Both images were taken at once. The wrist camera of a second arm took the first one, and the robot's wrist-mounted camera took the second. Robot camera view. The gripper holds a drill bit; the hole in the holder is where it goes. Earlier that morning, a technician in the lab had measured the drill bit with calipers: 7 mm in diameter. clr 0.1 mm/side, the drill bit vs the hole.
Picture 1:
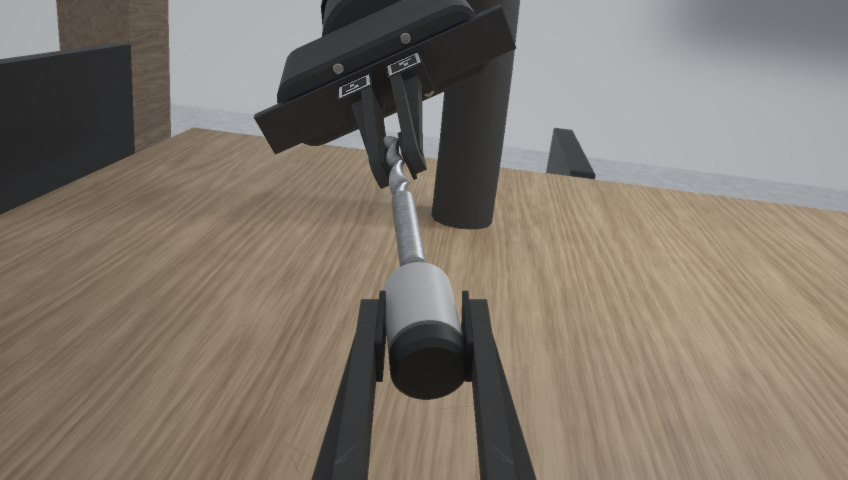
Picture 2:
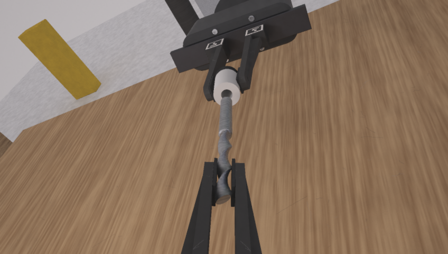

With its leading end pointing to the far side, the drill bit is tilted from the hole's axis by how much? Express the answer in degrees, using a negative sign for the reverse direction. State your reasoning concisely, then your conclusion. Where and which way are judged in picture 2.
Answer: Leading end at [226, 101]
50 mm back along its center line: [225, 145]
If it were straight, that would be at [225, 145]
The difference has a component of 0.1 px to the near side
At about 1.77 px/mm, that's 0.1 / 1.77 = 0.1 mm
Its tail end leans asin(0.1 / 50) = 0° that way
=> 0
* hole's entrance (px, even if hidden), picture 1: [417, 291]
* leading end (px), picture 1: [413, 269]
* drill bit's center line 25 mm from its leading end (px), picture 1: [406, 223]
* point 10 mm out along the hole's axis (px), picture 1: [413, 269]
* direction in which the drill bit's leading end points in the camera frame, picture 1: [0.10, 0.49, -0.86]
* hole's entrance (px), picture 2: [226, 94]
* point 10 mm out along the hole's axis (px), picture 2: [226, 101]
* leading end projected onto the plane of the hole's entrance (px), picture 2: [226, 94]
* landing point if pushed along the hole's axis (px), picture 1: [417, 290]
